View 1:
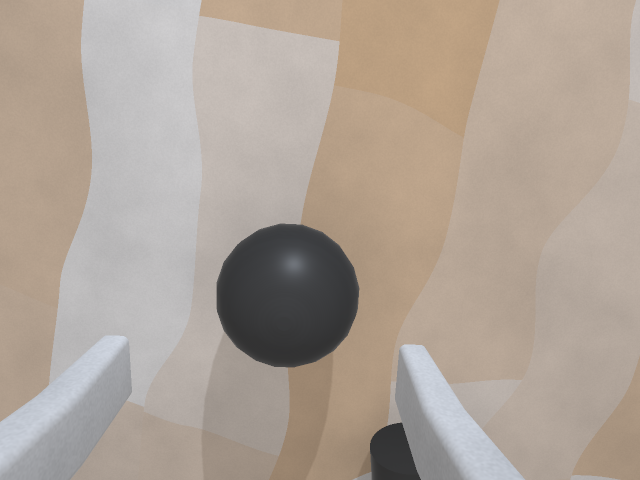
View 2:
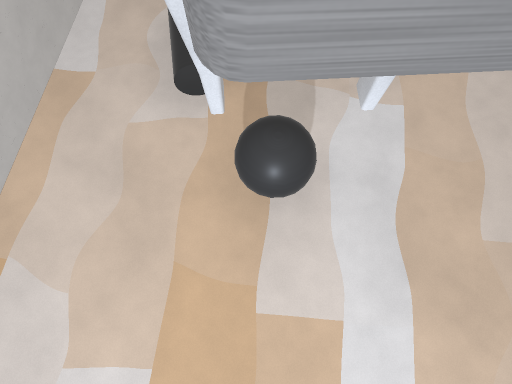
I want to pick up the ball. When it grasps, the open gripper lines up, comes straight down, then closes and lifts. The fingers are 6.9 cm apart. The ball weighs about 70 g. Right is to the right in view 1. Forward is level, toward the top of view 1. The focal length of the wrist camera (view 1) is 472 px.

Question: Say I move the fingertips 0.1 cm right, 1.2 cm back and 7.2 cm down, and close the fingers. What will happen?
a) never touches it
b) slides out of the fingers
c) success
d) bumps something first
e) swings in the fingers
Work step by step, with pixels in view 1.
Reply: Open fingertips: (200, 304) and (367, 310)
Their height above the table: 3.8 cm
Way in: clear.
The fingers overlap it by 2.3 cm from their tips.
Width at the pads: 5.7 cm
Once gripped, the pads press on it about 10° from head-on.
Weight: about 70 g
Center of mass: (288, 294), 0.3 cm horizontally from the middle of where it's gripped
The pads can hold that.
Answer: c
